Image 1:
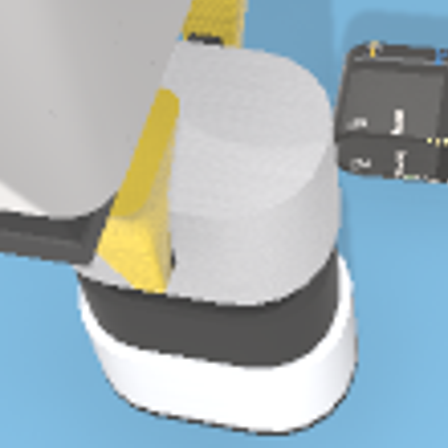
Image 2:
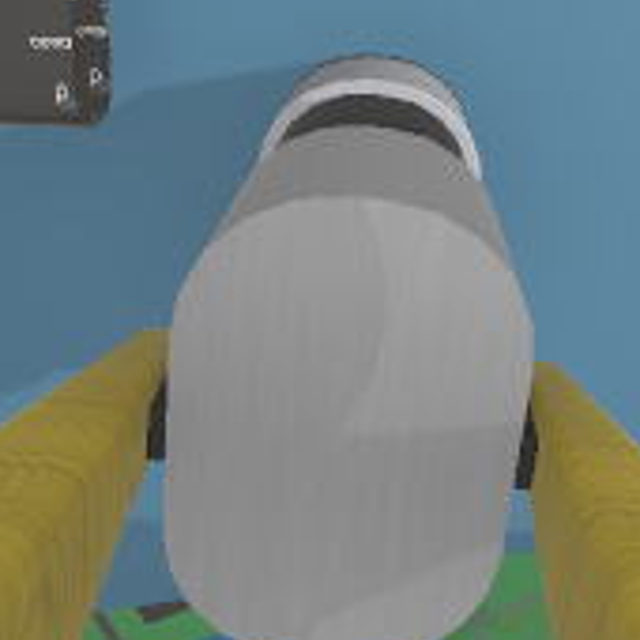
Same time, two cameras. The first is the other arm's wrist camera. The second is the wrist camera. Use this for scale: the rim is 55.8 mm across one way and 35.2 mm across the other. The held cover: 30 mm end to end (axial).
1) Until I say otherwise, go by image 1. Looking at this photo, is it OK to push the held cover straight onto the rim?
Yes. It's lined up and straight, so push it straight on.
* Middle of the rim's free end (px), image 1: [201, 243]
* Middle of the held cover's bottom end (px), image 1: [193, 213]
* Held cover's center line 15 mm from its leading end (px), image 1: [182, 169]
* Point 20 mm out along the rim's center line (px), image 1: [187, 187]
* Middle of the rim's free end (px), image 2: [358, 288]
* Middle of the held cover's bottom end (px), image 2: [356, 322]
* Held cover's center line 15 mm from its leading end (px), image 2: [350, 378]
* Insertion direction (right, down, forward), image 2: [-0.02, -0.27, 0.96]
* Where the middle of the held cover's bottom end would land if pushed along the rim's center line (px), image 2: [360, 288]
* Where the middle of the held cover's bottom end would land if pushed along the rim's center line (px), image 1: [201, 244]
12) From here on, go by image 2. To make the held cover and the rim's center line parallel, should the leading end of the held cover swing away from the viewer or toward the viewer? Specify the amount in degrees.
0°
